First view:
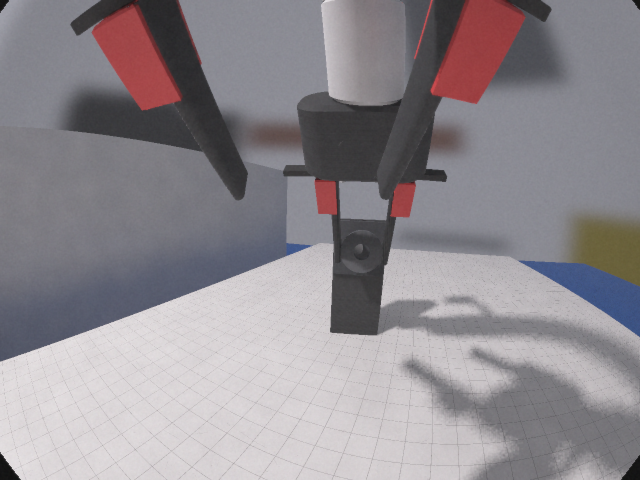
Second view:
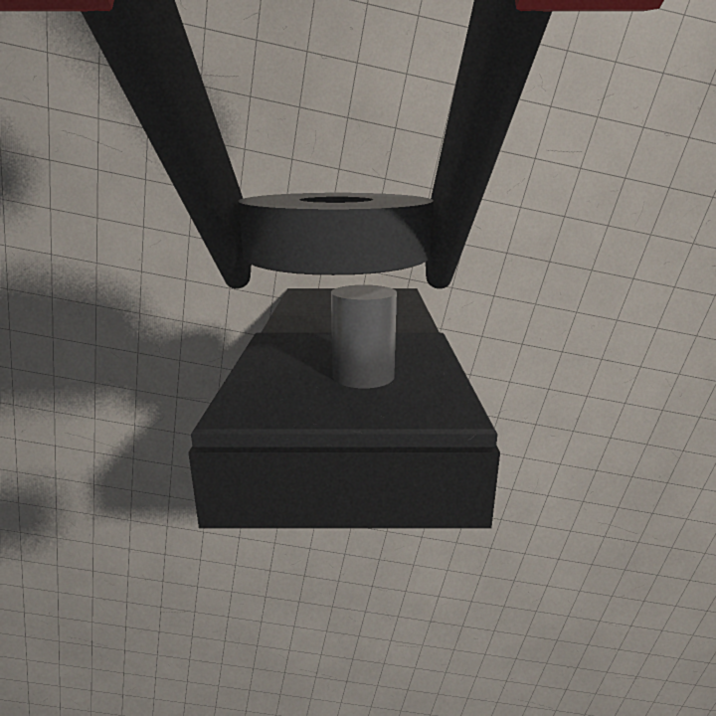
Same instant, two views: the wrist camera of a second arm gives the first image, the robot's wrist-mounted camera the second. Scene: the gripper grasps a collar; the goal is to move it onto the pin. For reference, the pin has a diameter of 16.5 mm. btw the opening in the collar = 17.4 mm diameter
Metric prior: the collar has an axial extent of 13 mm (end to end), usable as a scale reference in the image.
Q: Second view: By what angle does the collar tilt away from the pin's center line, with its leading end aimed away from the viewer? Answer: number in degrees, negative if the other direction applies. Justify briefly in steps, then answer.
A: If it were straight, the collar would be seen about 81° from end-on
It's seen about 79° from end-on
Its back end leans 81 - 79 = 2° toward the viewer, so its leading end points away from the viewer
Answer: 2

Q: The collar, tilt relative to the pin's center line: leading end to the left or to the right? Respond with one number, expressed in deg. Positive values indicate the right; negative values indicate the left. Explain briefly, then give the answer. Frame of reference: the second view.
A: Leading end at (337, 254)
10 mm back along its center line: (336, 212)
If it were straight, that would be at (336, 212)
The difference has a component of 0.0 px to the right
At about 4.21 px/mm, that's 0.0 / 4.21 = 0.0 mm
Its back end leans asin(0.0 / 10) = 0° that way
Answer: 0

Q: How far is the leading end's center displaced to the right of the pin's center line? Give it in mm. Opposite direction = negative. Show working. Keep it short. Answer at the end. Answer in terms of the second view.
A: Leading end at (337, 254), pin at (363, 291)
Gap along the axis ≈ 9.2 mm
Pushed straight on, it lands at (337, 291)
Its miss has a component of 26.1 px to the left
Scale that way ≈ 3.98 px/mm
Offset = 26.1 / 3.98 = 6.6 mm
Answer: -6.6

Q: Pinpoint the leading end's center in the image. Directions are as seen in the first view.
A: (361, 250)

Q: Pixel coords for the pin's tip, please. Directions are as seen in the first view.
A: (355, 248)

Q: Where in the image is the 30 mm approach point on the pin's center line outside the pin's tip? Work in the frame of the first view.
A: (355, 253)

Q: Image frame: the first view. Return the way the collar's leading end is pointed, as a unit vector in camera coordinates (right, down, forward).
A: [0.16, -0.08, 0.98]

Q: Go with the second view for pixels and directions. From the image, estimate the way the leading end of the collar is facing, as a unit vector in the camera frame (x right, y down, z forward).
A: [0.00, 0.93, 0.38]

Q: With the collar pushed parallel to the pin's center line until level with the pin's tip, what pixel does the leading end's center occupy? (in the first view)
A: (361, 248)
